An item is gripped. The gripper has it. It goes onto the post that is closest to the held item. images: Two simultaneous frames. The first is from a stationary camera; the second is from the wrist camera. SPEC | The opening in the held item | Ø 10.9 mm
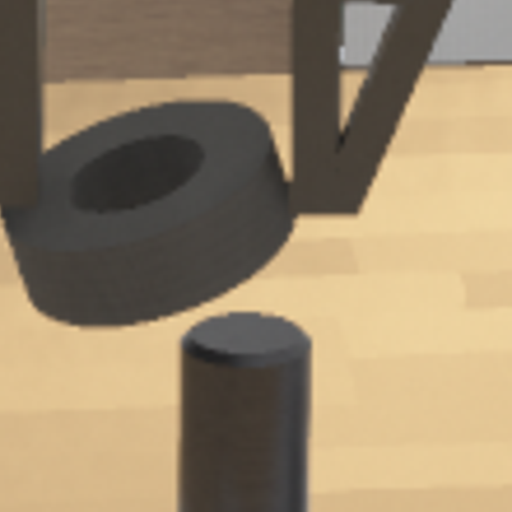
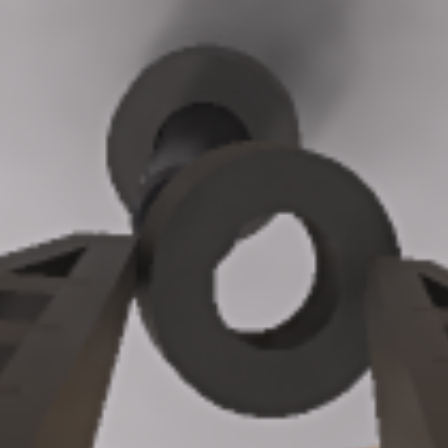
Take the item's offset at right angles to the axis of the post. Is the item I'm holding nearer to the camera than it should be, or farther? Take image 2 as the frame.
It's farther than it should be.
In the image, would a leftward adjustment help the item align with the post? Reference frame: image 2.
Yes
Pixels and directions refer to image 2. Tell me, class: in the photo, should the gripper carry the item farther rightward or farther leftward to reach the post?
It should carry it farther leftward.
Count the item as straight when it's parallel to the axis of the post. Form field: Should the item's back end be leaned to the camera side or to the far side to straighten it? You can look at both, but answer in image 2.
The back end should be leaned 10.0° to the far side.
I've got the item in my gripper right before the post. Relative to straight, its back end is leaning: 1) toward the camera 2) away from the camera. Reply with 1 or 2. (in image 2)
1
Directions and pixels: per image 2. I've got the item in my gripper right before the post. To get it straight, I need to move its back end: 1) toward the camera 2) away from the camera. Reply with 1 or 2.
2
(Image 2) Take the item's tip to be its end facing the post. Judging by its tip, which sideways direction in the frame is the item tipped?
Left
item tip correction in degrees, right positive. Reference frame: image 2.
16.0
